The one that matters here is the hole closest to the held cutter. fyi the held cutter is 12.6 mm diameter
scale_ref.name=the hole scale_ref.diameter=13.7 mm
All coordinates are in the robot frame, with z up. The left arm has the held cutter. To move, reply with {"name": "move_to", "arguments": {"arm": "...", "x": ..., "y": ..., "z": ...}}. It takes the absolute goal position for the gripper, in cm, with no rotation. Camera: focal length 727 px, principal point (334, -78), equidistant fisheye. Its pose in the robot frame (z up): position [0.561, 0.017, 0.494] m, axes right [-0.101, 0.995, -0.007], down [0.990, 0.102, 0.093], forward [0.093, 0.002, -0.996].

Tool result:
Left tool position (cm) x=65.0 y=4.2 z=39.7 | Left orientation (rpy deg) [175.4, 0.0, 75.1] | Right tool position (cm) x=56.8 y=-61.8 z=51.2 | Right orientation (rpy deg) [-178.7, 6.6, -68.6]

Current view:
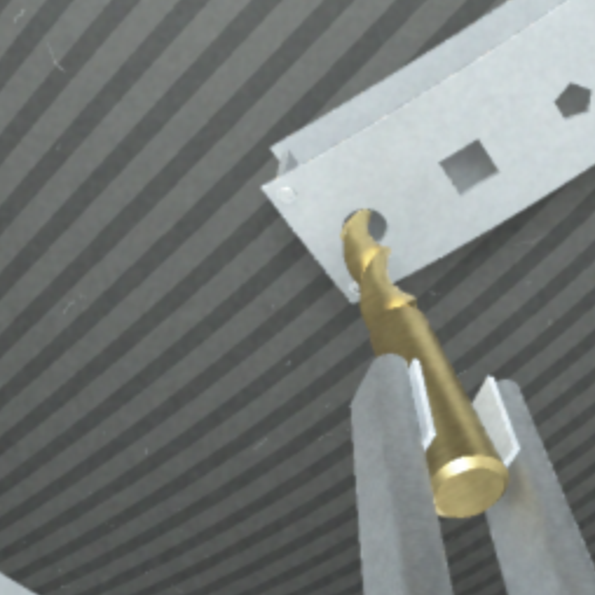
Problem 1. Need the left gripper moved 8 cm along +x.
{"name": "move_to", "arguments": {"arm": "left", "x": 73.0, "y": 4.2, "z": 39.7}}
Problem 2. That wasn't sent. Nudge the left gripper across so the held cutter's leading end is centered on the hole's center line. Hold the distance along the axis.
{"name": "move_to", "arguments": {"arm": "left", "x": 65.3, "y": 4.5, "z": 39.7}}
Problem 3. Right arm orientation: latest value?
[-178.7, 6.6, -68.6]
